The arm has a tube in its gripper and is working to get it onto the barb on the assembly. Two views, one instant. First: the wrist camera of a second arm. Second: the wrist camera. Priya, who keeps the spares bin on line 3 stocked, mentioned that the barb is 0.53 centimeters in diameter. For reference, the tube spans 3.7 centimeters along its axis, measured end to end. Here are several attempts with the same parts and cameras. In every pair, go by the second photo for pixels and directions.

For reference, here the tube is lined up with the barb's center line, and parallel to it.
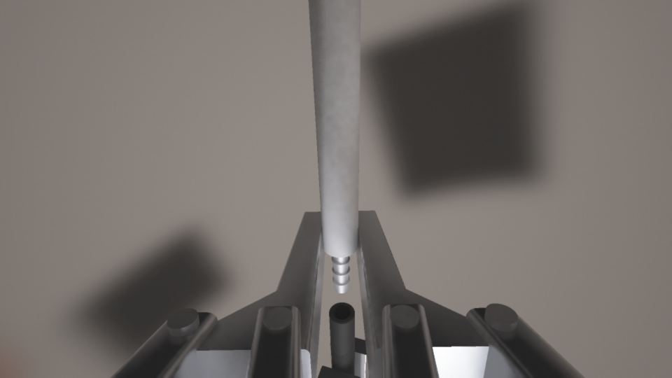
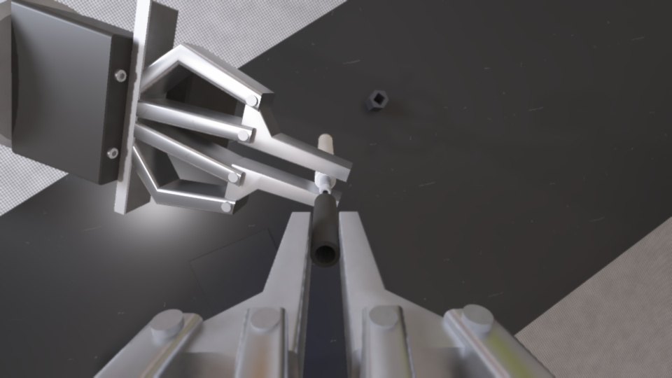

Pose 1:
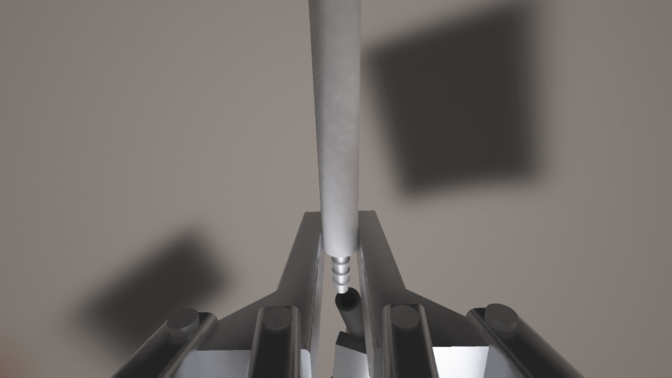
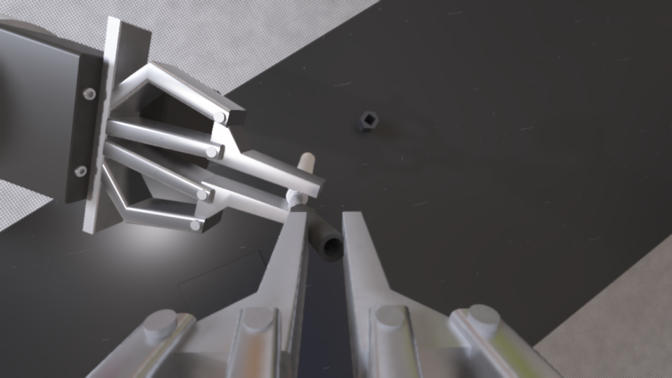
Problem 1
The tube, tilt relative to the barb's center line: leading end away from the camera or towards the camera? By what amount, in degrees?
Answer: away, 10 degrees
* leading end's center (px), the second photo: (300, 214)
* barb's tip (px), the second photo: (293, 209)
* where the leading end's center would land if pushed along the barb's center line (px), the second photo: (301, 207)

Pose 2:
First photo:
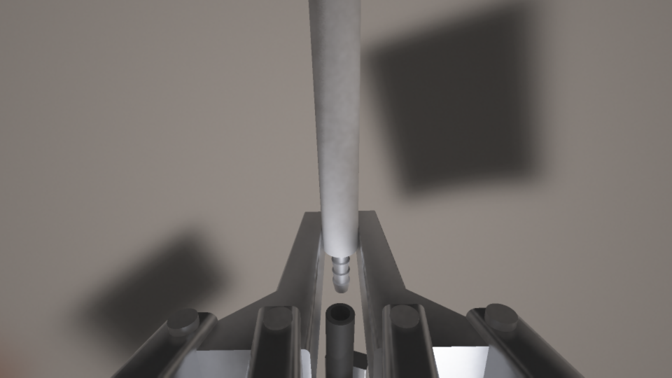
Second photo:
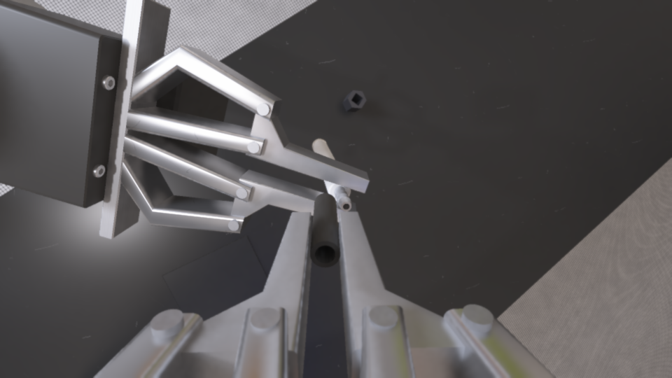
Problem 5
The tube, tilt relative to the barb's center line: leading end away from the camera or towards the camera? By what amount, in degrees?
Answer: away, 2 degrees
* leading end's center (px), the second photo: (325, 203)
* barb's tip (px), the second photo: (346, 206)
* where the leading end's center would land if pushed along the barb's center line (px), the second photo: (325, 202)

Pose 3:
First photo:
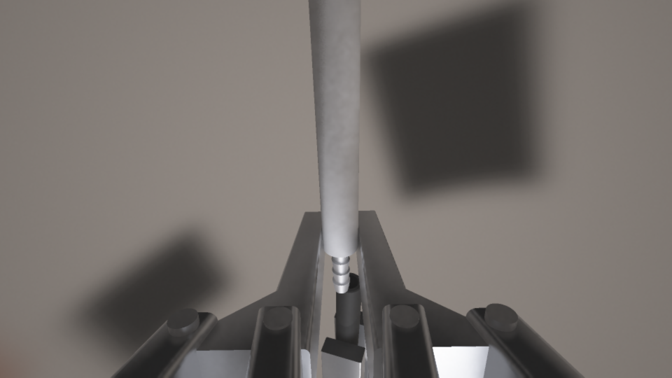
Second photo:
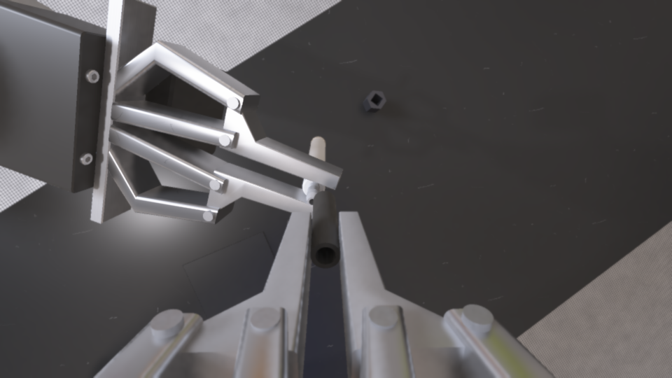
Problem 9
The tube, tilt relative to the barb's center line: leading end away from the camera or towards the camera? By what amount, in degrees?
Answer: towards, 2 degrees
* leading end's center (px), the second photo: (324, 200)
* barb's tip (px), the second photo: (312, 202)
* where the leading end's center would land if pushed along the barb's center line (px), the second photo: (324, 199)

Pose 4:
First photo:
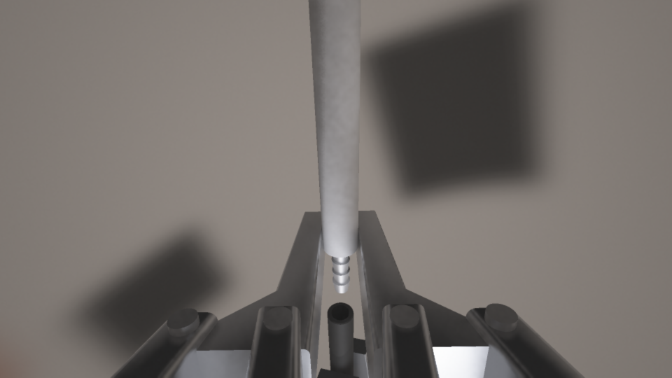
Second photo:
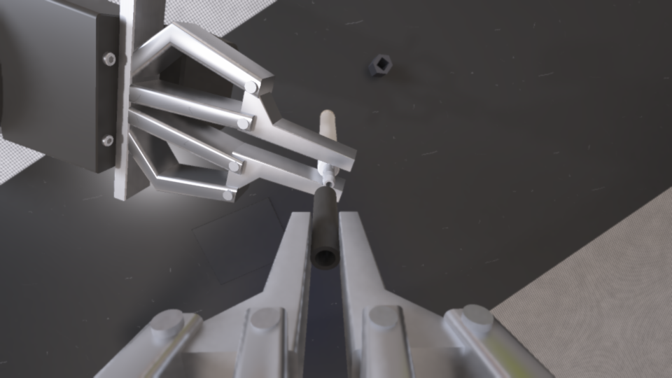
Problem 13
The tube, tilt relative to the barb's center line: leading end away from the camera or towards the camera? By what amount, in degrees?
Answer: 0 degrees
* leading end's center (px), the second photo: (325, 195)
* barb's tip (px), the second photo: (329, 184)
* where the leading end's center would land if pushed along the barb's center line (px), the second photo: (325, 184)

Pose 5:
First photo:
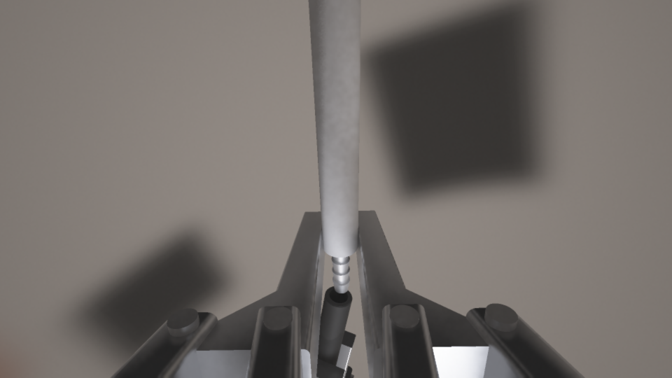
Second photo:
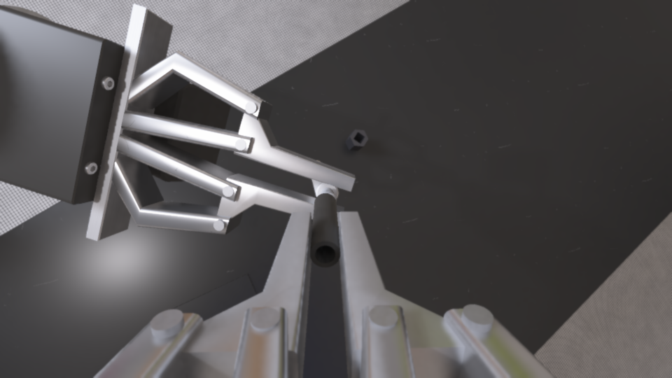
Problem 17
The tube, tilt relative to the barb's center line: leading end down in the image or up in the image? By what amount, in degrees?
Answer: up, 9 degrees
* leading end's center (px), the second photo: (325, 203)
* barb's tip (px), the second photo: (331, 201)
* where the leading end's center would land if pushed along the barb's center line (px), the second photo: (325, 202)
